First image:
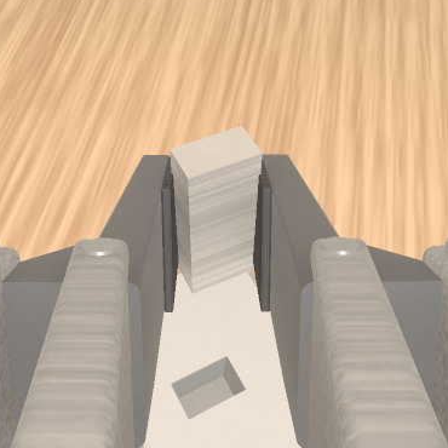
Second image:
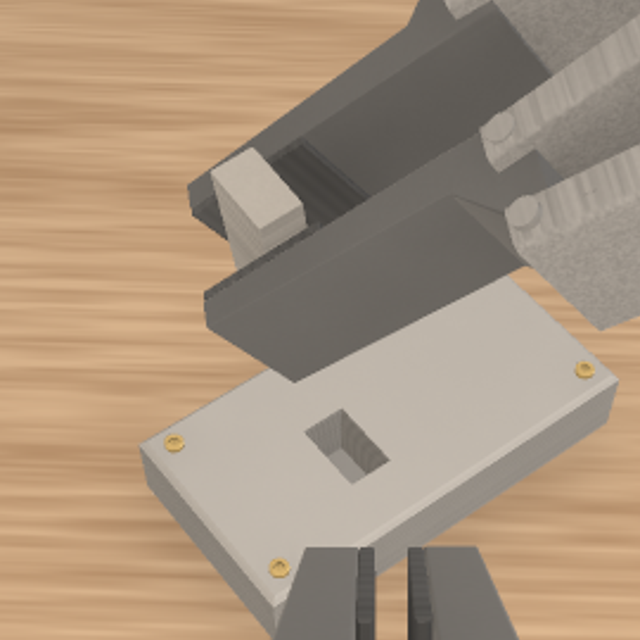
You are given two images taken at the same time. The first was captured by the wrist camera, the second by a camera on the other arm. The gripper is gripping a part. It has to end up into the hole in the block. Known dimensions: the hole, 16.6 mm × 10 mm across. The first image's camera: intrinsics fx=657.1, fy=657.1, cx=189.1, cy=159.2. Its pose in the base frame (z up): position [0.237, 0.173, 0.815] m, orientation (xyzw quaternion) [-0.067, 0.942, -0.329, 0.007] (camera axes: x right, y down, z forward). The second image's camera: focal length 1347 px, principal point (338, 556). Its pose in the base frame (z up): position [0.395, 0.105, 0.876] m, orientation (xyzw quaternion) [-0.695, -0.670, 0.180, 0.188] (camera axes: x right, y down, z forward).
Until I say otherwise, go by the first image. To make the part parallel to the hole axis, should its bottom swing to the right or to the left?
Left

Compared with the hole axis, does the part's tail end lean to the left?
Yes

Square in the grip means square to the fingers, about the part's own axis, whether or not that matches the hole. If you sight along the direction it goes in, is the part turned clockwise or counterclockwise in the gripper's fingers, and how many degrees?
Counterclockwise, 25.0 degrees

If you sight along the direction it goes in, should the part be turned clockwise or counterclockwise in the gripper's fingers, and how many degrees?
Clockwise, 25.0 degrees

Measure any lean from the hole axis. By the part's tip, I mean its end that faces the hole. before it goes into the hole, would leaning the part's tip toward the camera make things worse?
yes

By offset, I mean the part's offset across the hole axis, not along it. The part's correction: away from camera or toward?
Toward the camera.

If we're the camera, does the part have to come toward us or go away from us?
toward us
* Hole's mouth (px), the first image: (208, 386)
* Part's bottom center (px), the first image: (215, 267)
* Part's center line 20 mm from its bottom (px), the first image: (215, 208)
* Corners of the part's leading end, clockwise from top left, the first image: (177, 265), (236, 243), (253, 269), (192, 294)
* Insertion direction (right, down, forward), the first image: [-0.03, 0.62, 0.78]
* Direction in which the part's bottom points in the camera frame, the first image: [0.03, 0.70, 0.71]
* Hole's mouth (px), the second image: (346, 445)
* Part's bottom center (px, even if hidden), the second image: (286, 322)
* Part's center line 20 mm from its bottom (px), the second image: (270, 251)
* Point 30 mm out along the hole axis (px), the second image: (347, 353)
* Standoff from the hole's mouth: 42 mm
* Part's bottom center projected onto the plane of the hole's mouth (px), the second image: (293, 455)
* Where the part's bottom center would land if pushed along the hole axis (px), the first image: (205, 344)
